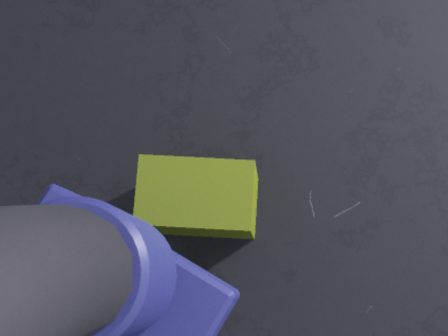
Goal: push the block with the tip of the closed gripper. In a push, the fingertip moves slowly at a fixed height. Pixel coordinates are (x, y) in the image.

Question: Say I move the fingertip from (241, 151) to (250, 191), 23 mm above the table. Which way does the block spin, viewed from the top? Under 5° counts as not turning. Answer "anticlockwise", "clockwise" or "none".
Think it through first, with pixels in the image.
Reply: In the image, it goes mostly down.
The center of mass is at (200, 199). Projected to the push's height, it's at (203, 202).
The push's line passes right of the center of mass.
Pushing down, right of the center of mass, turns it clockwise.
Answer: clockwise
